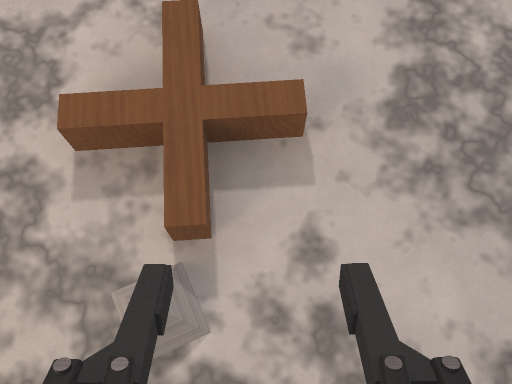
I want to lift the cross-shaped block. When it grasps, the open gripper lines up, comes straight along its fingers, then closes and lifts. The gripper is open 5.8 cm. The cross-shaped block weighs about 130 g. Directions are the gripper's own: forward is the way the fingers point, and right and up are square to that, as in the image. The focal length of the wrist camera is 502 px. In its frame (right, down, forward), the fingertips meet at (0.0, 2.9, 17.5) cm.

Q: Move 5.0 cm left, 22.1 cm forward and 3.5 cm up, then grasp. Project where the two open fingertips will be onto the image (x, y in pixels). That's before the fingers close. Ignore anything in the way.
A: (140, 26) and (224, 26)

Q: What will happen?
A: It's held firmly, and lifts cleanly.

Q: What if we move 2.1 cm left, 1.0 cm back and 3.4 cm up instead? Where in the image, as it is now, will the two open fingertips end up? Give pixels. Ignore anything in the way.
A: (87, 209) and (283, 208)

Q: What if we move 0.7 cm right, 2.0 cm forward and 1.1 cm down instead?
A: (200, 262) and (347, 262)

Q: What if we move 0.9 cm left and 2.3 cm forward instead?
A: (158, 236) and (307, 235)
